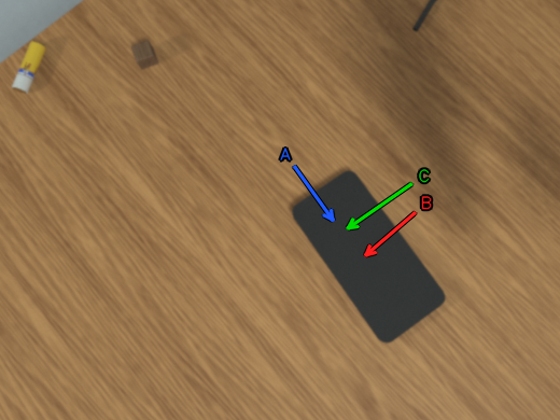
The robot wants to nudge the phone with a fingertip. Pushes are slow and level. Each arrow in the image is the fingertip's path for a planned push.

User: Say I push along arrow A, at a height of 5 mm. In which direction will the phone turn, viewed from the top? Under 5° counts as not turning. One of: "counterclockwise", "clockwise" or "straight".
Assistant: straight
